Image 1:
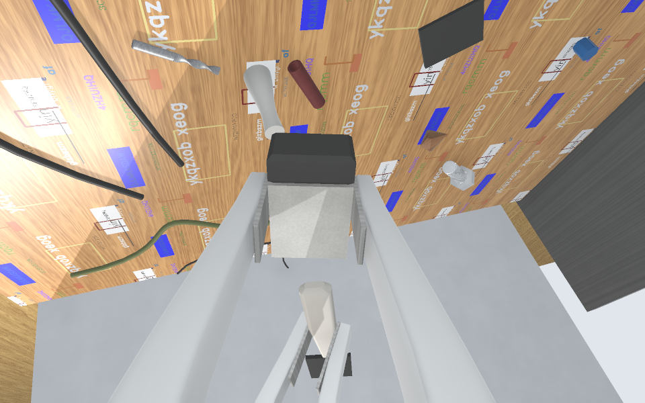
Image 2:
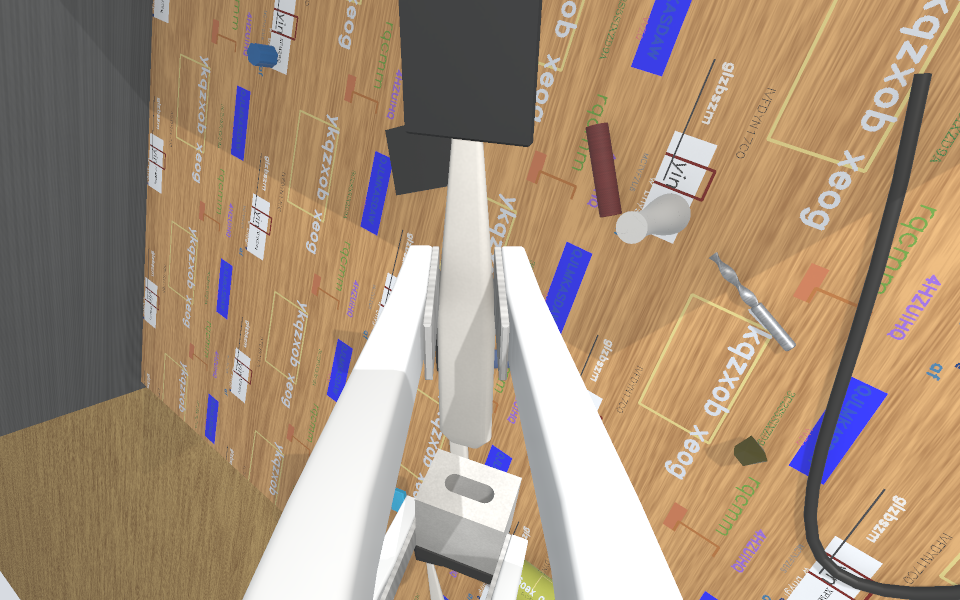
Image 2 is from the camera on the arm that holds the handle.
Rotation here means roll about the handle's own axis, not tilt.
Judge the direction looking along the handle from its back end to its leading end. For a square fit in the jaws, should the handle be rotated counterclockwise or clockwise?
Counterclockwise
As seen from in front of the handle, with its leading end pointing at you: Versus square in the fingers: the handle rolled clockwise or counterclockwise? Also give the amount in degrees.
21 degrees counterclockwise
